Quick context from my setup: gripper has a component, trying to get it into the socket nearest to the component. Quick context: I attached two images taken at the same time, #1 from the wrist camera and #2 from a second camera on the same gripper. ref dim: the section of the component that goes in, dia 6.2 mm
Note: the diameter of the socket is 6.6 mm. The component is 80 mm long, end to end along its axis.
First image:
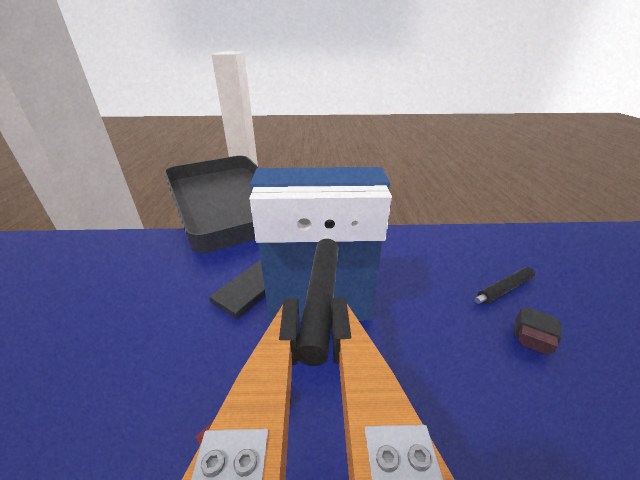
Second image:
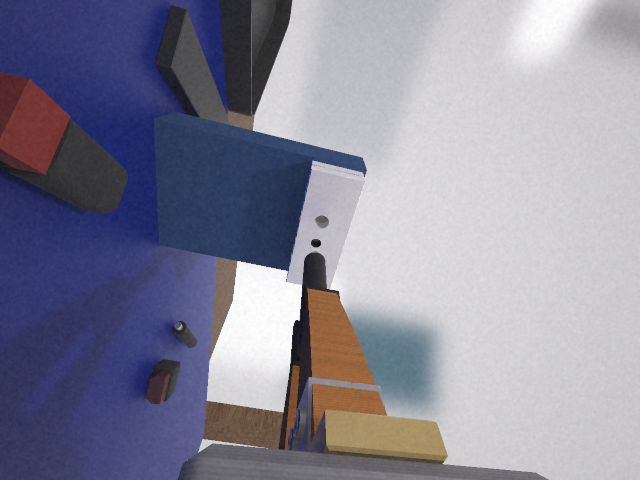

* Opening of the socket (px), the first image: (329, 224)
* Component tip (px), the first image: (328, 239)
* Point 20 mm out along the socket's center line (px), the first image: (331, 241)
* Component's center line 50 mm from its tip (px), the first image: (319, 299)
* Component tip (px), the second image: (314, 255)
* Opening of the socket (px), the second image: (315, 243)
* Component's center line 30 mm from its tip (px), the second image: (314, 280)
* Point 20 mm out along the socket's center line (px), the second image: (314, 260)
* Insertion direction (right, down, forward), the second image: [0.02, -0.51, 0.86]
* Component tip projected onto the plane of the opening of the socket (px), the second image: (315, 241)
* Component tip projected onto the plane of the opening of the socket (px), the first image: (327, 224)
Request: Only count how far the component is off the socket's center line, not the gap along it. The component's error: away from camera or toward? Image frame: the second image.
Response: Toward the camera.
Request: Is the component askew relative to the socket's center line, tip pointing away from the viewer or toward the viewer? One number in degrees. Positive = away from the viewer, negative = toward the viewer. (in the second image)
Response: 7.2
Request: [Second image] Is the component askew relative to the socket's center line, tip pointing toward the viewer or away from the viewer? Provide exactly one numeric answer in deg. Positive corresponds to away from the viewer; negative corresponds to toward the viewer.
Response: 7.2
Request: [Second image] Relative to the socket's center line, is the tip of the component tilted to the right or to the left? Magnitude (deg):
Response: Left, 1.3°
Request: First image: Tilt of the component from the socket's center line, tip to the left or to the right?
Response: Right
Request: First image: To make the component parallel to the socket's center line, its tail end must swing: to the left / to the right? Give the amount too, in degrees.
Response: Right, 7.3°
